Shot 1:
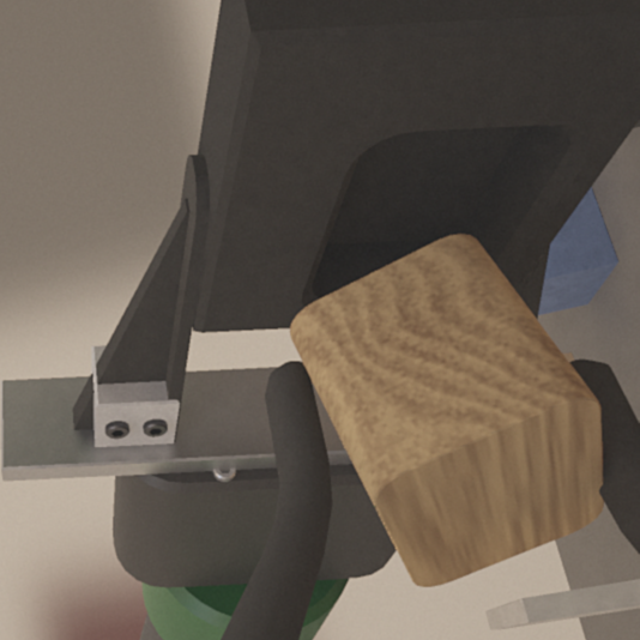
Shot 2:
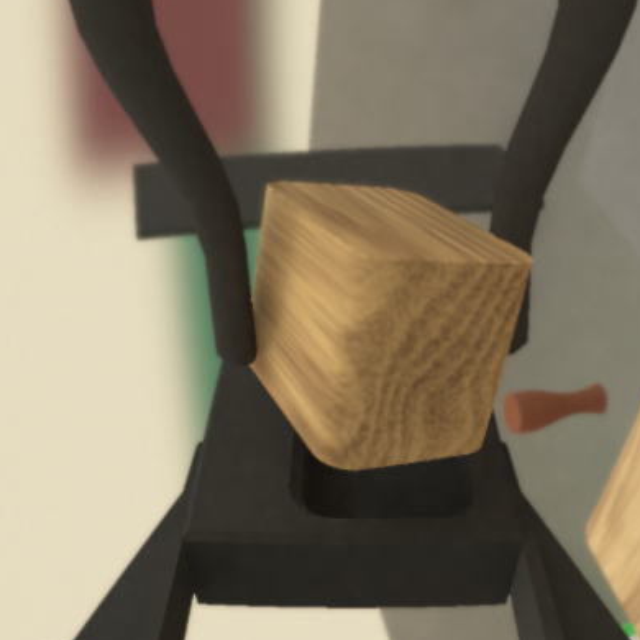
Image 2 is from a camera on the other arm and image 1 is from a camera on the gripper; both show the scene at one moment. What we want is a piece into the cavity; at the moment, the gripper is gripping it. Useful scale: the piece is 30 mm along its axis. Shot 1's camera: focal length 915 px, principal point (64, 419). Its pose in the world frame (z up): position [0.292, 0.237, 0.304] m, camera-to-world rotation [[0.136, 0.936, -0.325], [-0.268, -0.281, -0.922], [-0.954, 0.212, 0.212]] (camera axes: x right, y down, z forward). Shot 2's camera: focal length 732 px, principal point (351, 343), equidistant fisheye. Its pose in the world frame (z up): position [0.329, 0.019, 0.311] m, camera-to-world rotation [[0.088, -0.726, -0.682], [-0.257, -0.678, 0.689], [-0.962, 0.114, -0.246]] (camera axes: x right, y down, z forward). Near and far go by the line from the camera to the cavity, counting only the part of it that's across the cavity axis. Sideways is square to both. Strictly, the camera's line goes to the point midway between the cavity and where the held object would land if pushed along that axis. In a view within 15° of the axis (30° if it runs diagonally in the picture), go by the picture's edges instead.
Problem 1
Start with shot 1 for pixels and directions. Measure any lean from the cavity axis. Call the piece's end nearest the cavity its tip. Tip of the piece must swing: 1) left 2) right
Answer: 2
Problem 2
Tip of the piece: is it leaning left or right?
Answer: Left.
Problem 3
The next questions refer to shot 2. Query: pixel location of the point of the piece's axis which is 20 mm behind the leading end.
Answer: (379, 282)
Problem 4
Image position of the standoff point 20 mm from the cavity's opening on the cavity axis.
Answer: (388, 340)
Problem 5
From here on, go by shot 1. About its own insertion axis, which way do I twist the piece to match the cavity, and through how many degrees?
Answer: Clockwise, through 25.1 degrees.
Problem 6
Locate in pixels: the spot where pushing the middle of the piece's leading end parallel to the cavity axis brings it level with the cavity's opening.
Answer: (380, 269)
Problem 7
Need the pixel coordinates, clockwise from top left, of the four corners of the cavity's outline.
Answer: (370, 144), (590, 133), (477, 304), (306, 312)
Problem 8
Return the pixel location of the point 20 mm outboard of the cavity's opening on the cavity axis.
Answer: (462, 343)
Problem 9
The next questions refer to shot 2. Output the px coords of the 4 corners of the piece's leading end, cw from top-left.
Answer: (237, 349), (378, 342), (495, 450), (327, 475)
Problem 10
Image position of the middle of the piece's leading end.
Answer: (357, 397)
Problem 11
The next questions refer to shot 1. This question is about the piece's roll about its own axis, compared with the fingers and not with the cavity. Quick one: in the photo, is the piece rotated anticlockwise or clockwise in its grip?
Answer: It's rotated anticlockwise in its grip.
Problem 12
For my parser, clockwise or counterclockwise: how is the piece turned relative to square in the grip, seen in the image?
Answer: counterclockwise
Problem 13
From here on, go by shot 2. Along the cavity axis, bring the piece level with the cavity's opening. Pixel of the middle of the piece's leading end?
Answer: (357, 461)
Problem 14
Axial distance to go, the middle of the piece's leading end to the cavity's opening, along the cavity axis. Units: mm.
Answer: 14.7 mm
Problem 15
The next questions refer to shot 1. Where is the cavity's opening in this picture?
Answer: (431, 234)
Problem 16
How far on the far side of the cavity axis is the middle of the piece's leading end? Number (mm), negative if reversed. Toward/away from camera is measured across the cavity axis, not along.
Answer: +5.5
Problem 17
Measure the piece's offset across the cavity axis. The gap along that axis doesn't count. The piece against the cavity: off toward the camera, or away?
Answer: away
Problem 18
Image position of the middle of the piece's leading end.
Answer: (400, 345)
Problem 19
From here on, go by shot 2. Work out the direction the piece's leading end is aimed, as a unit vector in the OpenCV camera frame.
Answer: [-0.16, 0.90, 0.40]
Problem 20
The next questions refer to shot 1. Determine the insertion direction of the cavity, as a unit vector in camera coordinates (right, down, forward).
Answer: [-0.05, -0.89, 0.46]
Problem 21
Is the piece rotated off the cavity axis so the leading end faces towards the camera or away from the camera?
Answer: Away
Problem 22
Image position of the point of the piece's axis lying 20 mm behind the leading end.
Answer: (460, 446)
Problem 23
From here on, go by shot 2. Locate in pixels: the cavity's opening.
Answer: (385, 429)
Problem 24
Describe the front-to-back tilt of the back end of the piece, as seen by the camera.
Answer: Leaning away from the camera
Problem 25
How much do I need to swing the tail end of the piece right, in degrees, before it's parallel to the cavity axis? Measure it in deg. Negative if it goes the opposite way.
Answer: -9.1
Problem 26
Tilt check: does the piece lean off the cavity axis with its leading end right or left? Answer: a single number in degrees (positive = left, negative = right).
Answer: +9.1
